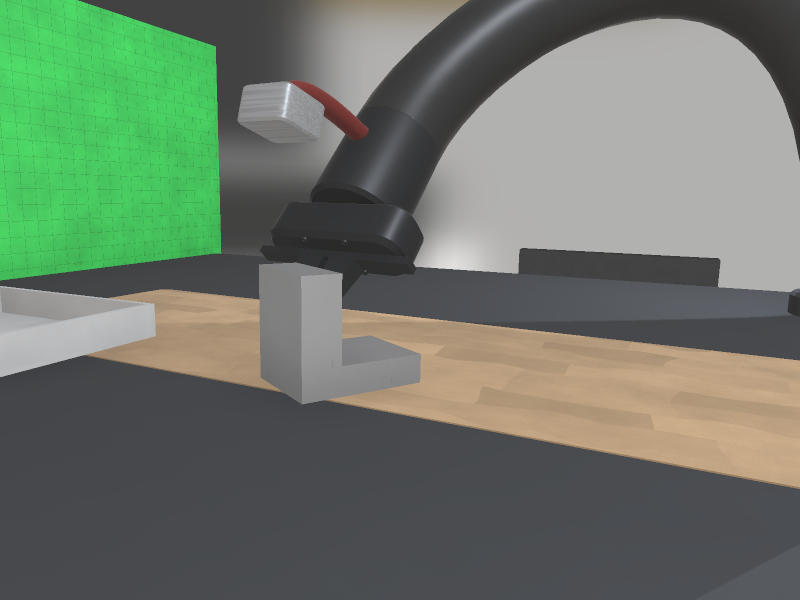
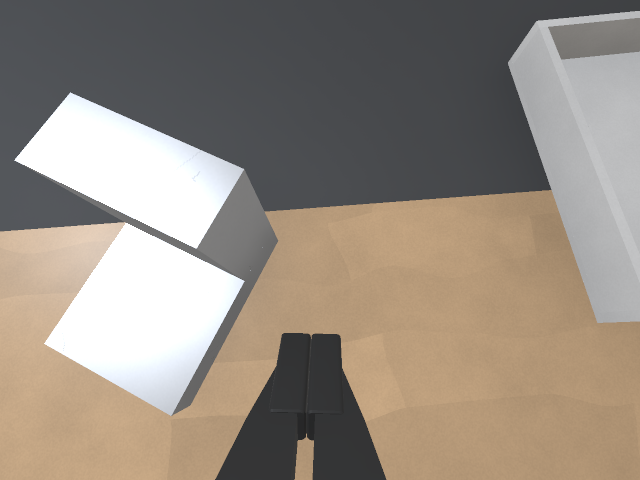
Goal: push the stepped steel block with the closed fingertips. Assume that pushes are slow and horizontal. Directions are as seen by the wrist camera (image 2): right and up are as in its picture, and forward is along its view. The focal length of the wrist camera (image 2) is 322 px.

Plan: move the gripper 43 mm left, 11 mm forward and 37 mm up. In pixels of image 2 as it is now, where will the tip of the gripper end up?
(206, 246)

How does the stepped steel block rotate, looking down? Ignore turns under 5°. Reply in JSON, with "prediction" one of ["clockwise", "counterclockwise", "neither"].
{"prediction": "counterclockwise"}

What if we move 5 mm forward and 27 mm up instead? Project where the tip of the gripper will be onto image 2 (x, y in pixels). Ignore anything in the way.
(311, 272)
